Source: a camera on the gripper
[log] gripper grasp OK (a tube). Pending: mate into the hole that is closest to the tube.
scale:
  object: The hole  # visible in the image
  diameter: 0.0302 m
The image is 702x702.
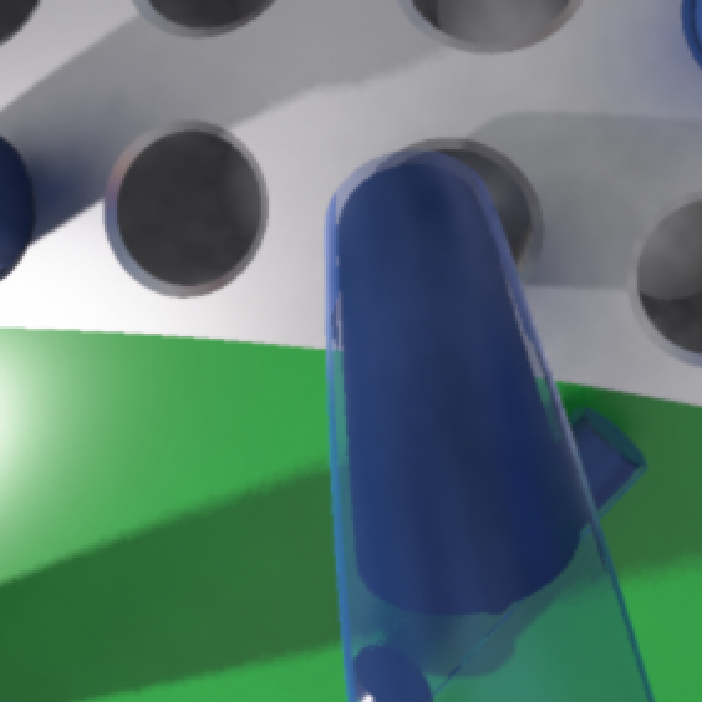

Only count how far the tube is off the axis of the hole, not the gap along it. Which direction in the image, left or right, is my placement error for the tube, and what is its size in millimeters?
Left, 5.3 mm
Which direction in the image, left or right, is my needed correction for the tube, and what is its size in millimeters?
Right, 5.3 mm
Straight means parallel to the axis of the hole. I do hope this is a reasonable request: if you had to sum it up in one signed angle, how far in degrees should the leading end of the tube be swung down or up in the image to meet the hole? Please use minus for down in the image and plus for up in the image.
-24°
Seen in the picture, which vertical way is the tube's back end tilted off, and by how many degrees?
Down, 24°
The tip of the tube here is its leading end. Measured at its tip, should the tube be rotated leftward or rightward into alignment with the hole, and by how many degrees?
Rightward, 11°
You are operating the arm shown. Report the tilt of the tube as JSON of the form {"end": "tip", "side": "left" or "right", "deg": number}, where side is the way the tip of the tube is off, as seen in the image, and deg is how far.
{"end": "tip", "side": "left", "deg": 11}
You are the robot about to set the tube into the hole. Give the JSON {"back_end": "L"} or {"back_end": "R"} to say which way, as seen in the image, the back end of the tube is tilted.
{"back_end": "R"}
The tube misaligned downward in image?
No
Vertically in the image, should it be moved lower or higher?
Lower
